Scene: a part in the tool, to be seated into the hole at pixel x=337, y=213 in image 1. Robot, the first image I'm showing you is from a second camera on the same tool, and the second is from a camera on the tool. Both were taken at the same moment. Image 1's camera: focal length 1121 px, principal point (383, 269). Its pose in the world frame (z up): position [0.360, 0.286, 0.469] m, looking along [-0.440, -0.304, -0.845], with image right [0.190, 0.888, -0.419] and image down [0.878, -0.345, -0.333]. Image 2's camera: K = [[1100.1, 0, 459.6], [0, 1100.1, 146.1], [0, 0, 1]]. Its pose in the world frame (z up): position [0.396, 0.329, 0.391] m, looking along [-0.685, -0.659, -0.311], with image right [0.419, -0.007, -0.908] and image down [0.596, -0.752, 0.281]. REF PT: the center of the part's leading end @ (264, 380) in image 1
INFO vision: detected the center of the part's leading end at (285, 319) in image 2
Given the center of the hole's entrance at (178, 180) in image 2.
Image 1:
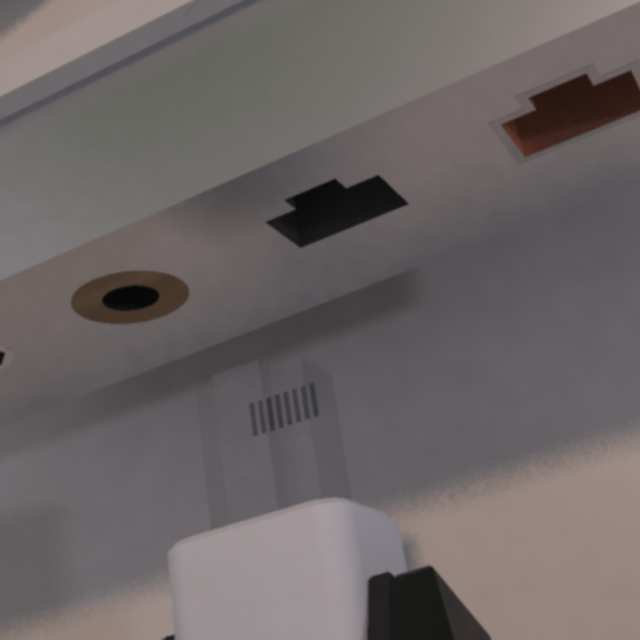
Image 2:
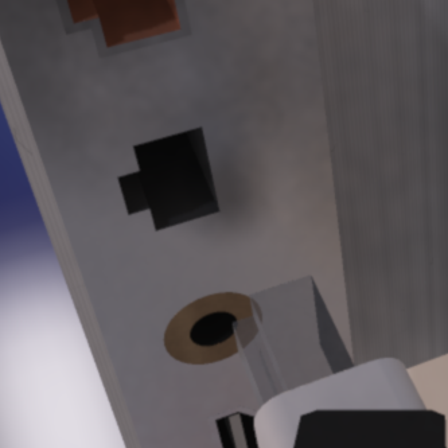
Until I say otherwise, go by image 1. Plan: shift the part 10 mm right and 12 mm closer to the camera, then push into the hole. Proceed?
Yes. It's already straight, so go ahead.
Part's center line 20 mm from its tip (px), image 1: (291, 585)
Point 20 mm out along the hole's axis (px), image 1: (377, 411)
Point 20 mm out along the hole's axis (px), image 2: (232, 317)
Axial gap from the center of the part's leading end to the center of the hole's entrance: 11 mm
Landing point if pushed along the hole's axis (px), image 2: (256, 252)
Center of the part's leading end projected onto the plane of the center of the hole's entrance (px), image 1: (249, 284)
